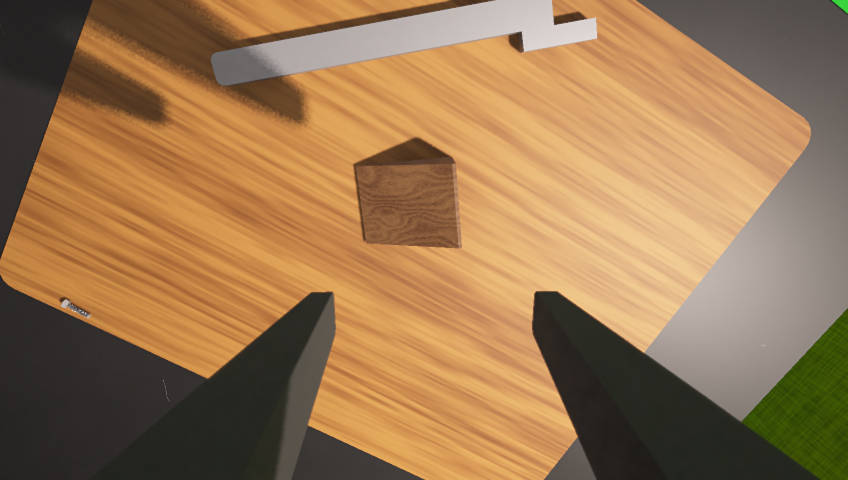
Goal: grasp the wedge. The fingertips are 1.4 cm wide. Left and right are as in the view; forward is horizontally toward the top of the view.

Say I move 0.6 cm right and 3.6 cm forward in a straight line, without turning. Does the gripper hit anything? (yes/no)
no
